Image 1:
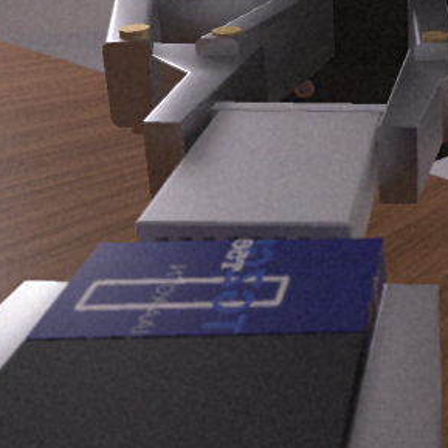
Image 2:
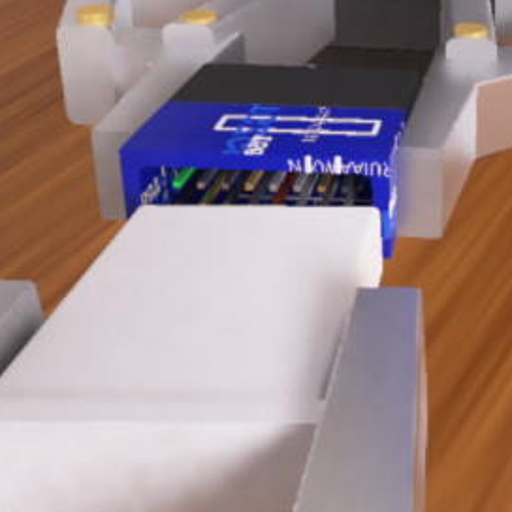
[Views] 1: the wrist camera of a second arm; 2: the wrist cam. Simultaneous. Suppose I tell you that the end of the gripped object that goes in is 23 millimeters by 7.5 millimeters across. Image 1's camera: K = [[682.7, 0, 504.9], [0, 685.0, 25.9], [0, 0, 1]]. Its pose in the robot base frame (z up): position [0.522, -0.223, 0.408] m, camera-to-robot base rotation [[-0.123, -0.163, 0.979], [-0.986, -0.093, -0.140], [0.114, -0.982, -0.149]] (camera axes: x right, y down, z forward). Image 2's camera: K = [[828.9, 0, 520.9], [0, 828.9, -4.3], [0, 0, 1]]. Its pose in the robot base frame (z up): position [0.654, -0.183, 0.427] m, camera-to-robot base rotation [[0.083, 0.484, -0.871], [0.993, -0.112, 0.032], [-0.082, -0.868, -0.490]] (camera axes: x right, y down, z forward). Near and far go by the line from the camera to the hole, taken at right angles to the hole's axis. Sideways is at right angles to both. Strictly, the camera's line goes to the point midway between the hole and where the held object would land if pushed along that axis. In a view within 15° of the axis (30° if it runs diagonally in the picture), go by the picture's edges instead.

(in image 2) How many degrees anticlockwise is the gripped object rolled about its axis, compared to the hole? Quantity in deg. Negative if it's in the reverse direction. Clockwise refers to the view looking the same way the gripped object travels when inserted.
2
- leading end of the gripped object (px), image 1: [246, 252]
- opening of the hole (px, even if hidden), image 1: [250, 288]
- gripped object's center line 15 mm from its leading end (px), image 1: [283, 173]
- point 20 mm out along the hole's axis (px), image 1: [299, 175]
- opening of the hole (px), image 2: [257, 205]
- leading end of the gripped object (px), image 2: [262, 238]
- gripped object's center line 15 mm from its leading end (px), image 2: [205, 347]
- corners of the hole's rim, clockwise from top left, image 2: [137, 166], [372, 174], [373, 243], [145, 236]
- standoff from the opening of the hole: 6 mm
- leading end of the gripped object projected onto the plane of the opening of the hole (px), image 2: [278, 207]
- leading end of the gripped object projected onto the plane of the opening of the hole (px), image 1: [228, 289]
